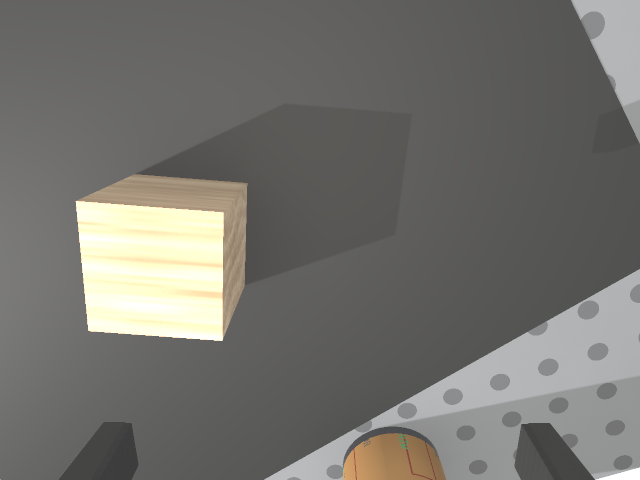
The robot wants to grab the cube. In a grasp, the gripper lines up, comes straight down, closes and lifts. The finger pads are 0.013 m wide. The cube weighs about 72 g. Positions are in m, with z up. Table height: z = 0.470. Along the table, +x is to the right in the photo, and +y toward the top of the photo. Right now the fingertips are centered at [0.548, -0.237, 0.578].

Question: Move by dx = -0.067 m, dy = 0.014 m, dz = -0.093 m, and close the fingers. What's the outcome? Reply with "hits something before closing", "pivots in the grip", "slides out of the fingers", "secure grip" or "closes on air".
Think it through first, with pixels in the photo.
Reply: Open fingertips: [60, 253] and [275, 253]
Their height above the table: 0.016 m
Way in: clear.
The fingers overlap it by 0.034 m from their tips.
Width at the pads: 0.050 m
Once gripped, the pads press on it about 5° from head-on.
Weight: about 72 g
Center of mass: [174, 250], 0.005 m horizontally from the middle of where it's gripped
The pads can hold that.
Answer: secure grip

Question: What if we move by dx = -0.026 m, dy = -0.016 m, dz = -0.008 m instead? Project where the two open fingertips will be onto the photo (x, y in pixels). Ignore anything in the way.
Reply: [60, 468] and [400, 469]

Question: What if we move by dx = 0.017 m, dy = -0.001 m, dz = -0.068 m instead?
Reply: [250, 314] and [490, 314]

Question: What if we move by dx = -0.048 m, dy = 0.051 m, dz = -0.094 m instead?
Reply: [91, 168] and [319, 167]

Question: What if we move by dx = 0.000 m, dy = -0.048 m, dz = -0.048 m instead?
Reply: [202, 450] and [448, 451]

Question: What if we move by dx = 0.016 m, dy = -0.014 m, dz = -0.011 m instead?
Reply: [214, 454] and [551, 455]
